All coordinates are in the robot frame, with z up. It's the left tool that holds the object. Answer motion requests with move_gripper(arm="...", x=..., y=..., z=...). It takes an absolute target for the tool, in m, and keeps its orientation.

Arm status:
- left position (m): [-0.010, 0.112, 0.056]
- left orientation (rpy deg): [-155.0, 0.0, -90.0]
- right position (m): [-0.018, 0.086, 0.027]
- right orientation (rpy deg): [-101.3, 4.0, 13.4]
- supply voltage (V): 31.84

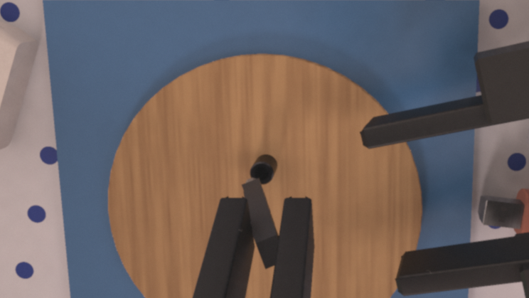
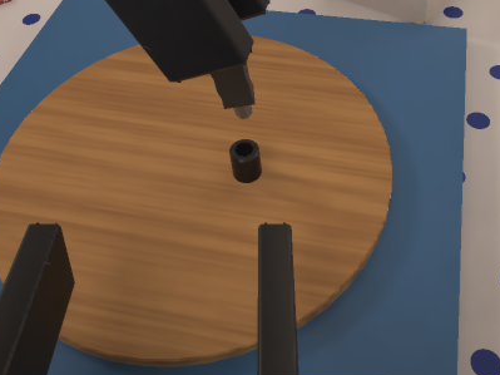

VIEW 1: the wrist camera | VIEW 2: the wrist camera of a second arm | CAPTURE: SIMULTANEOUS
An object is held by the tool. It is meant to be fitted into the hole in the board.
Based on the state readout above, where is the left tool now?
[-0.010, 0.112, 0.056]
